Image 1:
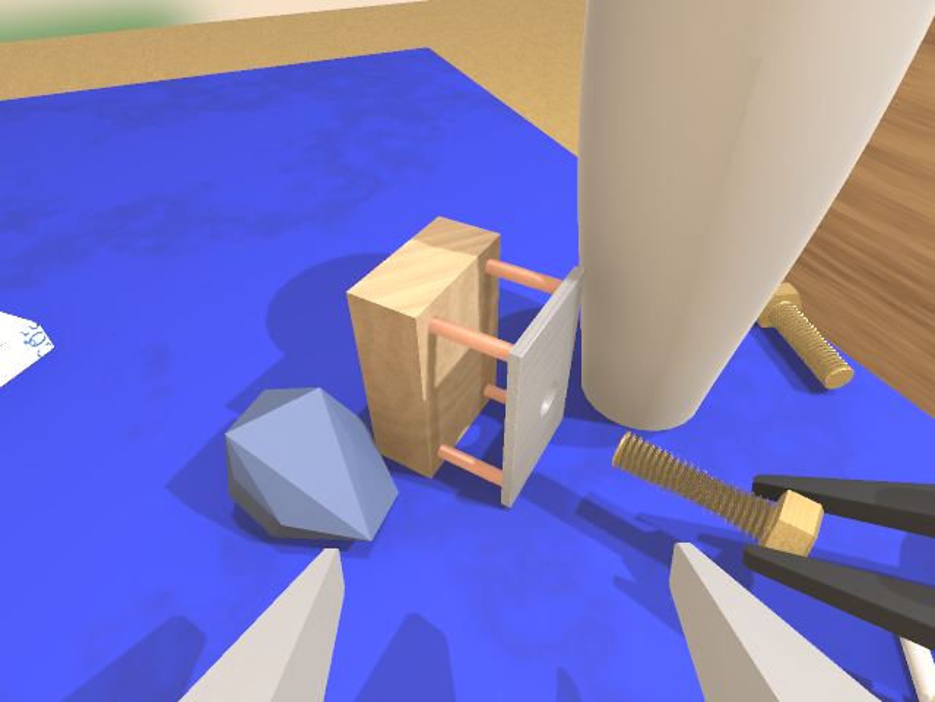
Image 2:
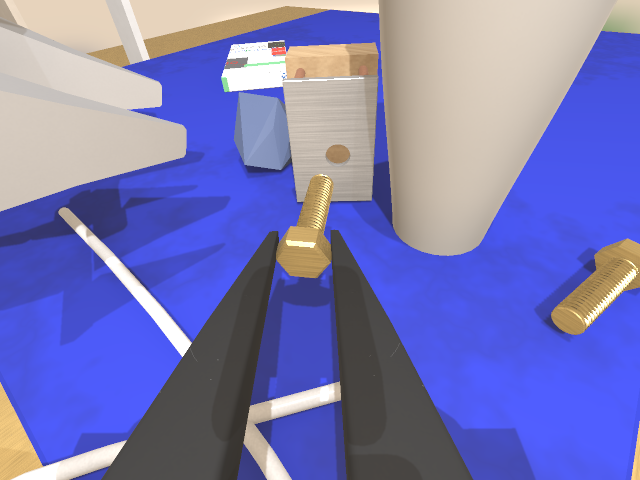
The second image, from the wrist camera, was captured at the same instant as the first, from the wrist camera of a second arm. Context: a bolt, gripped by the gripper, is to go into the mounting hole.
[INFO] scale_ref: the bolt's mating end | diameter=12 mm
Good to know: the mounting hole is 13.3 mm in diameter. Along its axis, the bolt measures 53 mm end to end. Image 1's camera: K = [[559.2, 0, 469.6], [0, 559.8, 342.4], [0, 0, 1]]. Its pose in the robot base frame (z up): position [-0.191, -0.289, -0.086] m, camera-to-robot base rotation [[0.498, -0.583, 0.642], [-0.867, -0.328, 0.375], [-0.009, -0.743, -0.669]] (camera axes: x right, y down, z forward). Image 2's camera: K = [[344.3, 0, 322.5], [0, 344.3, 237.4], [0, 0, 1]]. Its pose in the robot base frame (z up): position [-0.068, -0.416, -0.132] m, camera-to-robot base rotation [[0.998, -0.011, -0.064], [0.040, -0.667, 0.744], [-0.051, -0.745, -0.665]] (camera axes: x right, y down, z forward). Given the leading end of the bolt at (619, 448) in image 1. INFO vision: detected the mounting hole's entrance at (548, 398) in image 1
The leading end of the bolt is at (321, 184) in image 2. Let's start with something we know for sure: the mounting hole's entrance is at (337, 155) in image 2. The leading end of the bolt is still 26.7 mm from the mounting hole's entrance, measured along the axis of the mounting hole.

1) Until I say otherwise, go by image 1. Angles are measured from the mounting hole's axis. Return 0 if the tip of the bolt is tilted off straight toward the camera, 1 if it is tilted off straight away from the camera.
1
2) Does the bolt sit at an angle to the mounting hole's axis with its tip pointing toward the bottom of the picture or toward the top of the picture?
up
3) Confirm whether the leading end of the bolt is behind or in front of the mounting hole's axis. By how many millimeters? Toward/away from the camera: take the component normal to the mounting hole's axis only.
4.5 mm in front
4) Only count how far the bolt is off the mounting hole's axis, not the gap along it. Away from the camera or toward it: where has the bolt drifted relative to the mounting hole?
Toward it
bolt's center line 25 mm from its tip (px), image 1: (702, 489)
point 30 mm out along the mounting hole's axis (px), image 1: (638, 434)
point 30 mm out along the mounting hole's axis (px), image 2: (337, 186)
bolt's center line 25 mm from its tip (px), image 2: (313, 216)
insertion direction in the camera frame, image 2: [0.04, -0.67, 0.74]
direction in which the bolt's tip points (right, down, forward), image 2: [0.14, -0.66, 0.73]
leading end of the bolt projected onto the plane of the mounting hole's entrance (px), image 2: (324, 156)
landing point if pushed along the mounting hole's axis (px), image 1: (539, 414)
